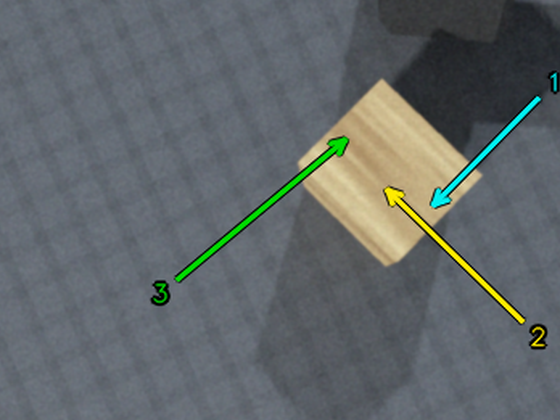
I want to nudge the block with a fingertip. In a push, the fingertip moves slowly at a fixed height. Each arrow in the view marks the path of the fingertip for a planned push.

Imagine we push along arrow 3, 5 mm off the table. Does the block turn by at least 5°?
Yes.
